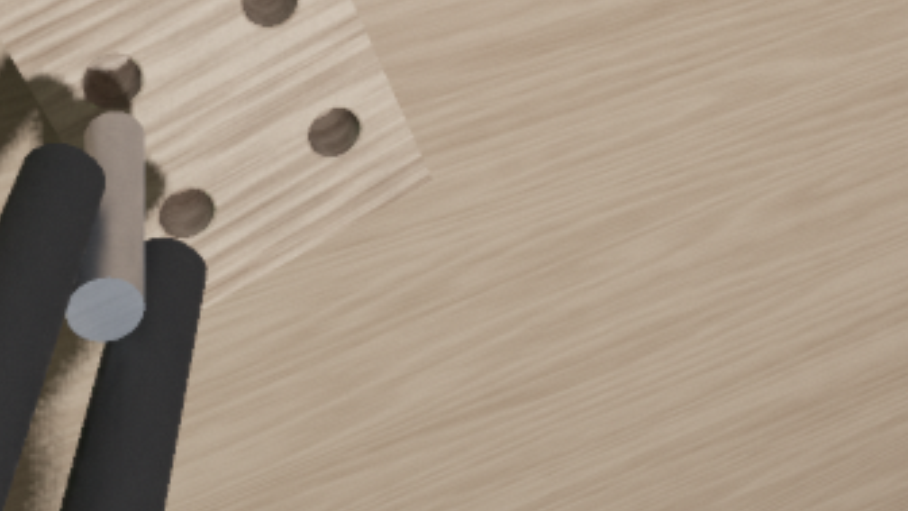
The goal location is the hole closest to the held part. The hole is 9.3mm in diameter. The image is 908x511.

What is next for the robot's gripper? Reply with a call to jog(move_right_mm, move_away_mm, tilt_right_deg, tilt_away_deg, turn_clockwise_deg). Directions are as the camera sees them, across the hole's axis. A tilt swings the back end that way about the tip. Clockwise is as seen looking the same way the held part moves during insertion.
jog(1.2, -1.5, 7, -1, 0)
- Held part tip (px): (114, 138)
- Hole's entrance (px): (112, 82)
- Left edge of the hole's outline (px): (82, 89)
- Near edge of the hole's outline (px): (108, 56)
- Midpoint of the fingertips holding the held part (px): (117, 219)
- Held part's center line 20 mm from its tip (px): (110, 221)
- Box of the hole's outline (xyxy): [82, 55, 142, 109]
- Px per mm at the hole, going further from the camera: 5.7
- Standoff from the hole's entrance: 14.7 mm
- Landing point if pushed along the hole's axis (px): (106, 93)
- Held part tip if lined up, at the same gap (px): (121, 127)
